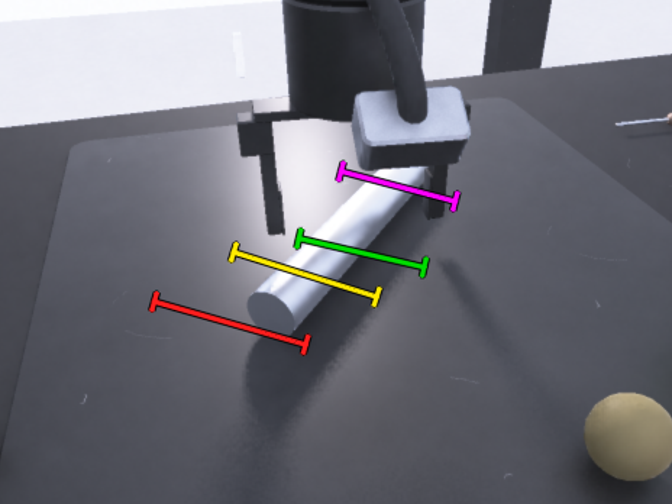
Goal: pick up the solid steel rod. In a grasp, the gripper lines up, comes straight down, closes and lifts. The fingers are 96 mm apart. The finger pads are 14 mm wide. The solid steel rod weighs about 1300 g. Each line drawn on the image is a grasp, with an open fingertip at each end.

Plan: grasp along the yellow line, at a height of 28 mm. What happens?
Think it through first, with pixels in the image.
Open fingertips: (233, 252) and (376, 296)
Way in: clear.
The fingers overlap it by 3 mm from their tips.
They meet a corner or a slope.
That's too steep for friction to hold.
Answer: It slips out as the fingers close.
